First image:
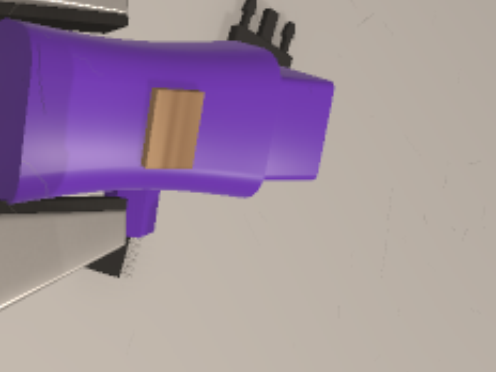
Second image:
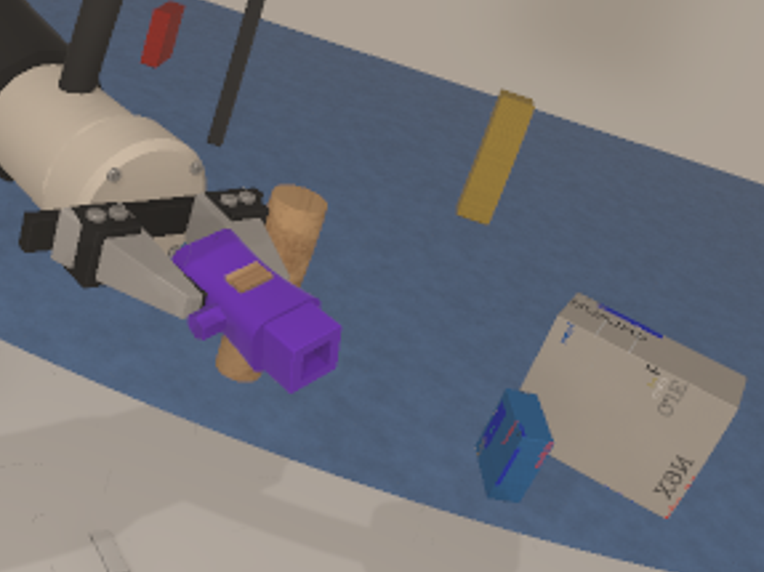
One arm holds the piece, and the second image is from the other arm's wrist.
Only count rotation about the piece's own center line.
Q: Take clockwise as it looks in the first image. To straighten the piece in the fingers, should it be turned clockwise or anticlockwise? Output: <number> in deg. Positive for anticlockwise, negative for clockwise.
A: 16.4

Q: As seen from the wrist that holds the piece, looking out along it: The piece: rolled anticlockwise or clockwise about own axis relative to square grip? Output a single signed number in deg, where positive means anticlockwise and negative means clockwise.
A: -16.4

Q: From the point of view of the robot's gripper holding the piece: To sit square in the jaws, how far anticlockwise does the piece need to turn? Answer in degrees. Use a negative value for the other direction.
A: 16.4
